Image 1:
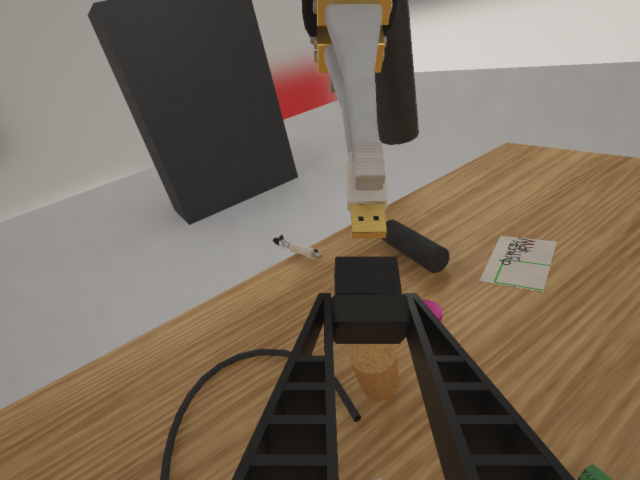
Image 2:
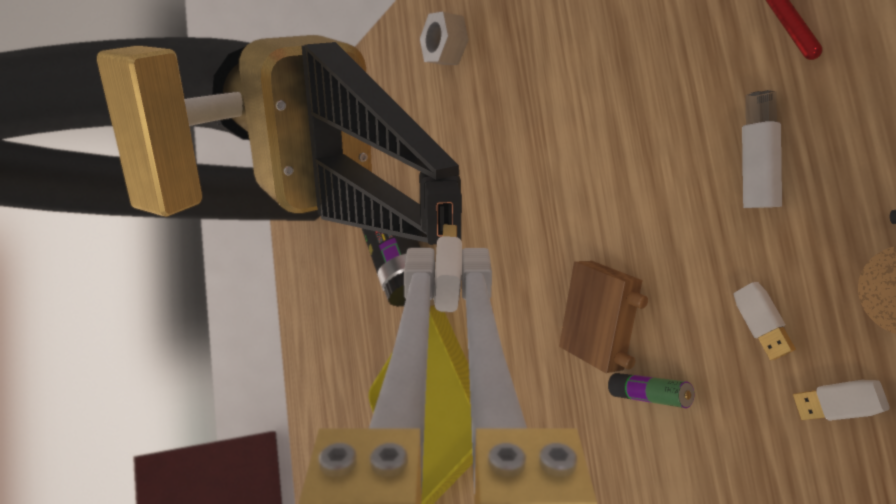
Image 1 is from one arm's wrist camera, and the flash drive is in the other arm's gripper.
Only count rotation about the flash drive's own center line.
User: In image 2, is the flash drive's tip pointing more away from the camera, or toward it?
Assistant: Away
